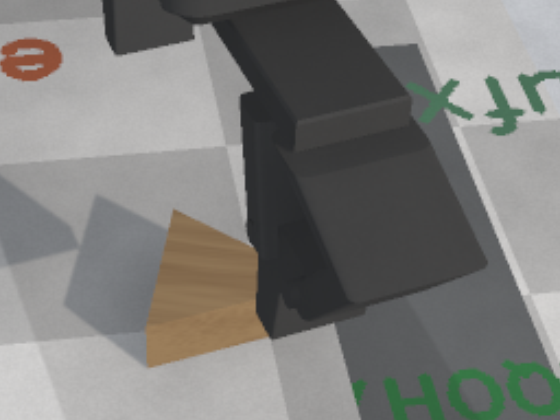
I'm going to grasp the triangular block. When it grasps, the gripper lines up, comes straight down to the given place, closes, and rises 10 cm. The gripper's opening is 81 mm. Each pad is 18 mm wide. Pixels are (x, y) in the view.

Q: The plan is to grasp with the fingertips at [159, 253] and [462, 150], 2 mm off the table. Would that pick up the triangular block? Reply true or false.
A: false
